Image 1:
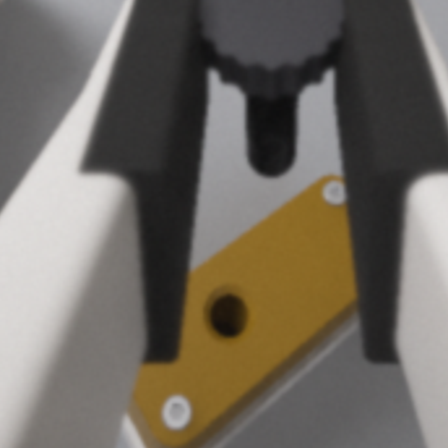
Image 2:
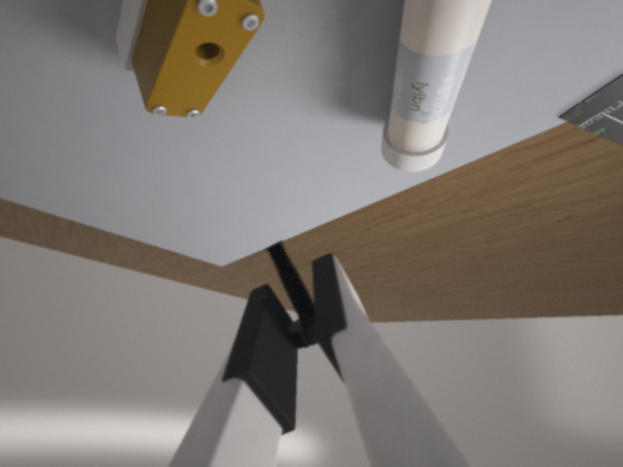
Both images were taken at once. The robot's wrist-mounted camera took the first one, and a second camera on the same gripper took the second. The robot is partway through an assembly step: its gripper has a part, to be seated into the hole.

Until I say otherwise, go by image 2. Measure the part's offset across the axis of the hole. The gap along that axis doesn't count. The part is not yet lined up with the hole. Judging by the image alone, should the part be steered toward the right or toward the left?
Toward the left
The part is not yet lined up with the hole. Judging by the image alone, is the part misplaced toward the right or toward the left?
Toward the right
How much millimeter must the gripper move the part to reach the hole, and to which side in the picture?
2 mm to the left
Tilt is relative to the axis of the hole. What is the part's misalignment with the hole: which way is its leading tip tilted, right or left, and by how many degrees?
Left, 9.2 degrees
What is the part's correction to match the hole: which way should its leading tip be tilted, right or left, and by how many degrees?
Right, 9.2 degrees
